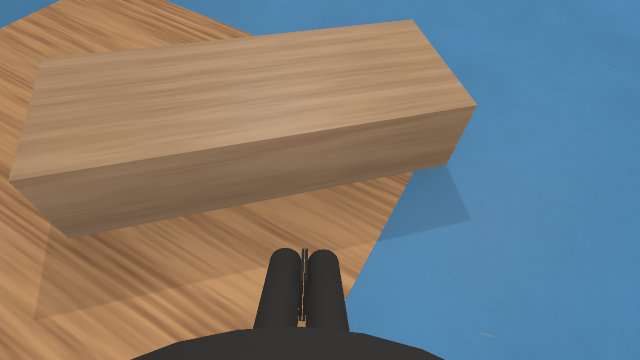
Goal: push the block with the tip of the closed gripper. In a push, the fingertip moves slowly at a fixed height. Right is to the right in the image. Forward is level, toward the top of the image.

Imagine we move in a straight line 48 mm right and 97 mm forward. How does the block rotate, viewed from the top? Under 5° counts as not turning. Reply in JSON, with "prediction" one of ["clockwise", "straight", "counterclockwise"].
{"prediction": "counterclockwise"}

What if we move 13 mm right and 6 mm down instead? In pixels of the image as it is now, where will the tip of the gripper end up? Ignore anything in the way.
(338, 274)

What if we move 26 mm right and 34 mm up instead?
(400, 218)
